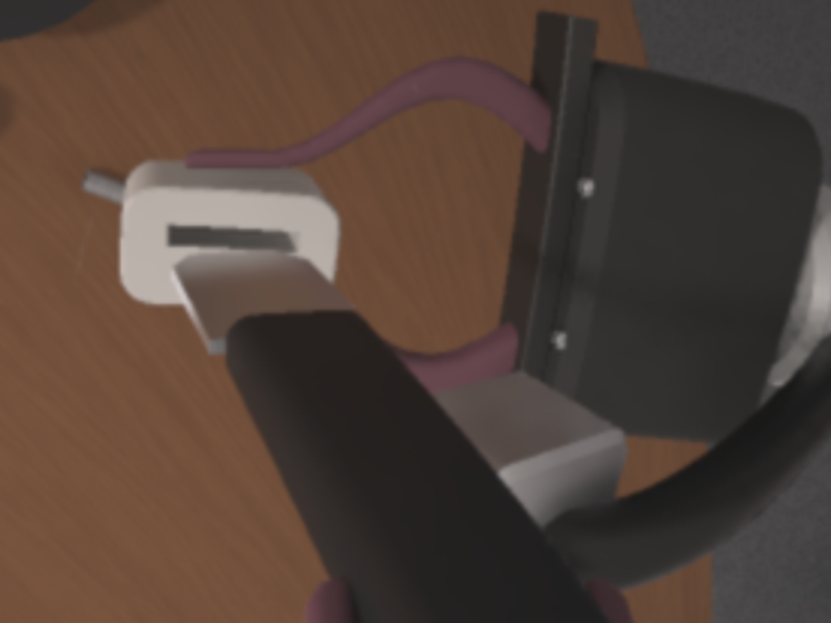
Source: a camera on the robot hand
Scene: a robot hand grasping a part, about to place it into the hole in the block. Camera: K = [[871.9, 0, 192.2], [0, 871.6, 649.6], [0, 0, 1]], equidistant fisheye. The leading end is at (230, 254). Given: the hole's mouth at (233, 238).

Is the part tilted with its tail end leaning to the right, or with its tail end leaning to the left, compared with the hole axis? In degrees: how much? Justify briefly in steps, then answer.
Leading end at (230, 254)
50 mm back along its center line: (319, 377)
If it were straight, that would be at (262, 379)
The difference has a component of 56.0 px to the right
At about 8.24 px/mm, that's 56.0 / 8.24 = 6.8 mm
Its tail end leans asin(6.8 / 50) = 8° that way, so its leading end points to the left
Answer: Right, 8°
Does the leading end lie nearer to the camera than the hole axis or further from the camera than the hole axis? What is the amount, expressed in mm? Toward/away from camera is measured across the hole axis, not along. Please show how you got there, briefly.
Leading end at (230, 254), hole at (233, 238)
Gap along the axis ≈ 16.2 mm
Pushed straight in, it lands at (223, 228)
Its miss has a component of 12.0 px nearer to the camera
Scale that way ≈ 4.97 px/mm
Offset = 12.0 / 4.97 = 2.4 mm
Answer: Nearer, 2.4 mm
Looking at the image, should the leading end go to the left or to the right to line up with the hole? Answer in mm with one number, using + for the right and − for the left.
1.3
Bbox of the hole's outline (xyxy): [166, 224, 300, 253]
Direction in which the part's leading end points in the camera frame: [-0.18, -0.68, 0.71]
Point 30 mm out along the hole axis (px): (249, 292)
